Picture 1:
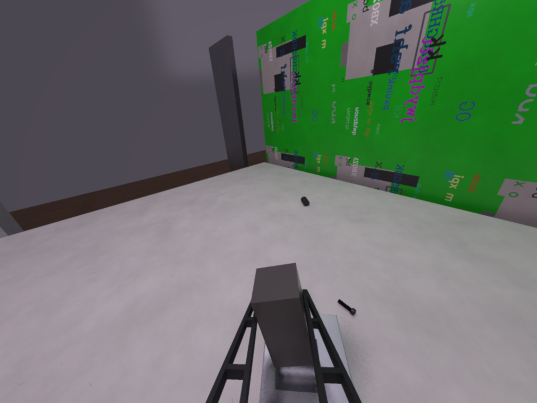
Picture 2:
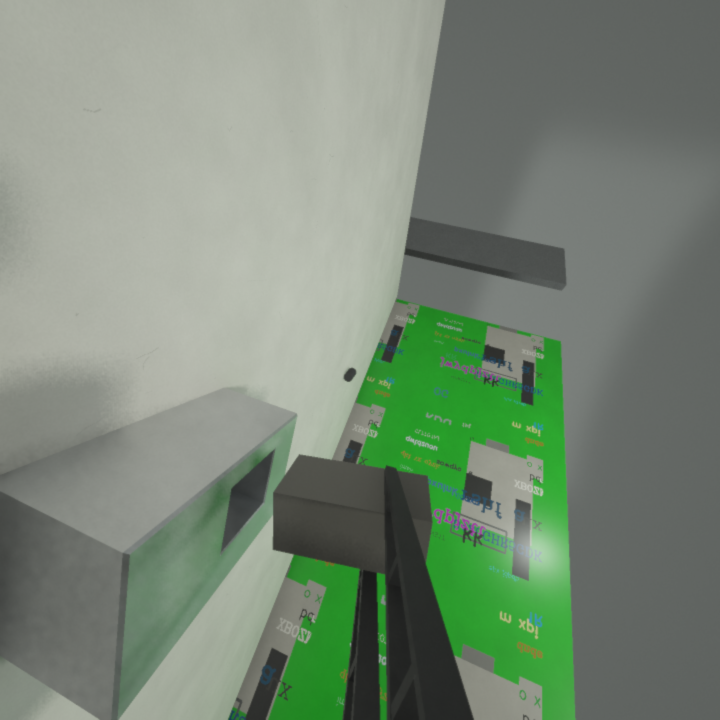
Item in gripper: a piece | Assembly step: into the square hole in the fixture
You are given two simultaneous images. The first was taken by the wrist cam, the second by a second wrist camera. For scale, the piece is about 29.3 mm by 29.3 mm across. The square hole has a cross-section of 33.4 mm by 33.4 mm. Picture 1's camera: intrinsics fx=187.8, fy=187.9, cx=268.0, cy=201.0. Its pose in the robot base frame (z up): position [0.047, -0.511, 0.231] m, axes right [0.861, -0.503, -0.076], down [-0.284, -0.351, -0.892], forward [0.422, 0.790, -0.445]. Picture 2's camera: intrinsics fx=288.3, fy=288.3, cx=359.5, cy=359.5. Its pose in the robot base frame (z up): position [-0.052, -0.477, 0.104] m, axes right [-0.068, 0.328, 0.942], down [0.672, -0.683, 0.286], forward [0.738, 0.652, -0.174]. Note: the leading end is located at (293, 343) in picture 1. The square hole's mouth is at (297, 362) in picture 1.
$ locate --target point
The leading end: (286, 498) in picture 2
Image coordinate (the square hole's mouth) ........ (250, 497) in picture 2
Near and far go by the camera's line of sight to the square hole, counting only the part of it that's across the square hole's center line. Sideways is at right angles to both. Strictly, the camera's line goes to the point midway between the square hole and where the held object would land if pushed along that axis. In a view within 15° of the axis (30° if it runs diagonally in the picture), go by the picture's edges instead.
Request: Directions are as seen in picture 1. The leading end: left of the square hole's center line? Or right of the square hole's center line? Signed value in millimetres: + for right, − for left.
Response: -2.8

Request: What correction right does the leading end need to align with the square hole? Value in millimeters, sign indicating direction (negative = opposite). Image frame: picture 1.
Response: +2.8

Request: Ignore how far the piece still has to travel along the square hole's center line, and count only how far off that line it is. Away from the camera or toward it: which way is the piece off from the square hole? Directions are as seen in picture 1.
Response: away

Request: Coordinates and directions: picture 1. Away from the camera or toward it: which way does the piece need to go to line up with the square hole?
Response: toward

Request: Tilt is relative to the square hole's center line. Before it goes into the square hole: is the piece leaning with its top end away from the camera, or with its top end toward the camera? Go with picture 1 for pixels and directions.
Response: away

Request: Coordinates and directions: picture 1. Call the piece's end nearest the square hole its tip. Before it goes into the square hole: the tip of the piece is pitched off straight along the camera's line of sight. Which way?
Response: Toward the lens

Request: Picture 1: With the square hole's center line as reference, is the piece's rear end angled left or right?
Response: left

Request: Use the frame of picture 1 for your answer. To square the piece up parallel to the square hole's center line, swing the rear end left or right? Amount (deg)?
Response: right, 10 degrees

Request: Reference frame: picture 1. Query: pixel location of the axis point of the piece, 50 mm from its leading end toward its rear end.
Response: (279, 297)

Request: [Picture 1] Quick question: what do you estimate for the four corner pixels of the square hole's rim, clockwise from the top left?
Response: (277, 337), (316, 339), (322, 392), (275, 388)

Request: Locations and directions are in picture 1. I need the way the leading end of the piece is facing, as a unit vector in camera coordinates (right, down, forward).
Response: [0.23, 0.91, 0.35]

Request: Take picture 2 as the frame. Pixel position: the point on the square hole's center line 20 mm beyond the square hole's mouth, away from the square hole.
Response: (288, 513)

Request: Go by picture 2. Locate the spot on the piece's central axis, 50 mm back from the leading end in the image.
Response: (392, 518)

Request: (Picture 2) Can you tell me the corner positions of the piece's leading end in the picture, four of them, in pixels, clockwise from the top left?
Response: (299, 454), (297, 503), (272, 550), (273, 492)

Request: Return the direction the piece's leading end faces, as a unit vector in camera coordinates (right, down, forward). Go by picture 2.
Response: [-0.98, -0.11, 0.14]

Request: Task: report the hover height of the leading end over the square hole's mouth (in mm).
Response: 15.9 mm

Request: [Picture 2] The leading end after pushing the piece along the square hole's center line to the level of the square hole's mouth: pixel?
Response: (257, 486)

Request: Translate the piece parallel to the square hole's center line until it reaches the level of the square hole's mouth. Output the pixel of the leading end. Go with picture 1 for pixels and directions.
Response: (293, 354)
